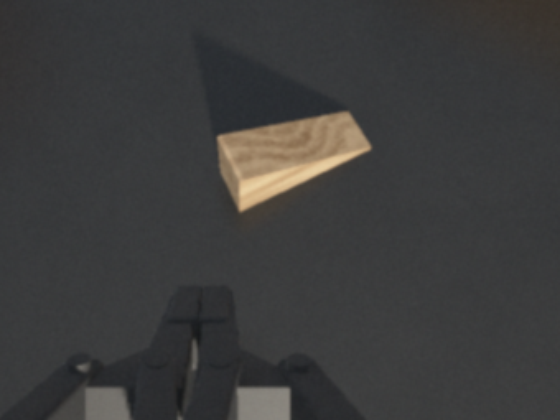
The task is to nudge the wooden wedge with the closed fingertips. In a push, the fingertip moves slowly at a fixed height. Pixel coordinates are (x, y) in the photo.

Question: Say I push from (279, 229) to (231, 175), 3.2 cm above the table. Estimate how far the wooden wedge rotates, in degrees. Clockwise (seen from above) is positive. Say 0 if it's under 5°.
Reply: 21
